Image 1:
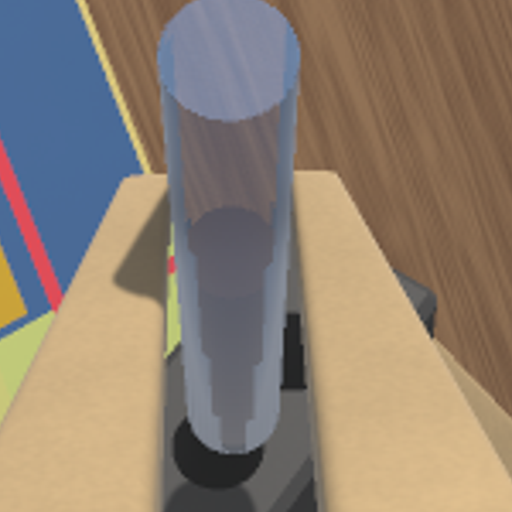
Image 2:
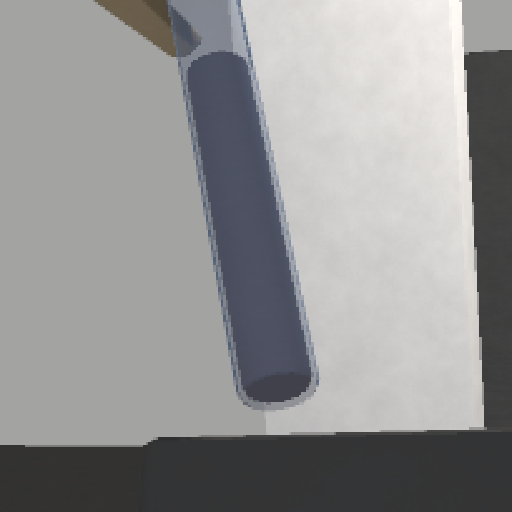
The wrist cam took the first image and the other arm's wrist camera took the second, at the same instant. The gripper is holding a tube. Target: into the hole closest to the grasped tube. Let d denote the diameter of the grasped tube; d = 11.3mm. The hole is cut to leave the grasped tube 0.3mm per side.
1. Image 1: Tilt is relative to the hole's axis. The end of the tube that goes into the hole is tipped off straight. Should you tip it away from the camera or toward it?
toward
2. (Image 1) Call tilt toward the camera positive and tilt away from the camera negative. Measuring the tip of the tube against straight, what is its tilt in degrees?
-12.0°
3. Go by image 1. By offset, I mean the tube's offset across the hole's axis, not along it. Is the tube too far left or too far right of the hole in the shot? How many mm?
Right, 2 mm
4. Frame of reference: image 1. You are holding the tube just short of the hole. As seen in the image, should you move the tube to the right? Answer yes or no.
No
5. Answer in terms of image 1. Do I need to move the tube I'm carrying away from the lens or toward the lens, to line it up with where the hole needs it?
I need to move it away from the lens.
